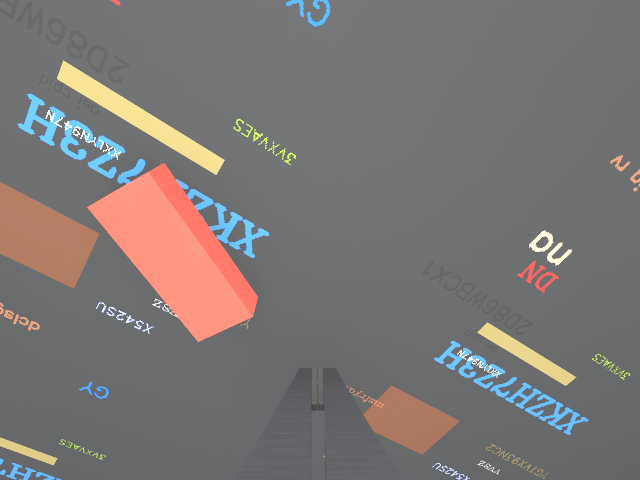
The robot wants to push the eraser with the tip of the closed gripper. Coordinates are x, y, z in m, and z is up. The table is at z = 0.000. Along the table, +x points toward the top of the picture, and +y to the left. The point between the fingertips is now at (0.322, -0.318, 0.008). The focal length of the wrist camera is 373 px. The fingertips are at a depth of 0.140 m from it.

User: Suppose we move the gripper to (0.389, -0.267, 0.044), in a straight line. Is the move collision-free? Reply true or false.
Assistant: true

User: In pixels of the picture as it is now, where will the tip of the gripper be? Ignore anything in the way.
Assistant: (78, 256)
